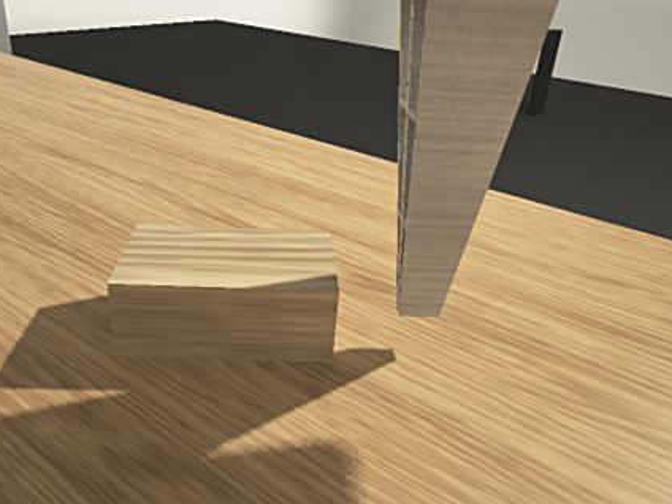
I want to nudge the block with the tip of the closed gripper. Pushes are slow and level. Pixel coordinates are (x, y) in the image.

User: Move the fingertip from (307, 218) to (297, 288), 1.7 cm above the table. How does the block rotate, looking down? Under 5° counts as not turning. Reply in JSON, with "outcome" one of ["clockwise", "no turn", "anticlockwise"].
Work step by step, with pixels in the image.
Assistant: In the image, it goes mostly down.
The center of mass is at (229, 289). Projected to the push's height, it's at (229, 275).
The push's line passes right of the center of mass.
Pushing down, right of the center of mass, turns it clockwise.
Answer: {"outcome": "clockwise"}
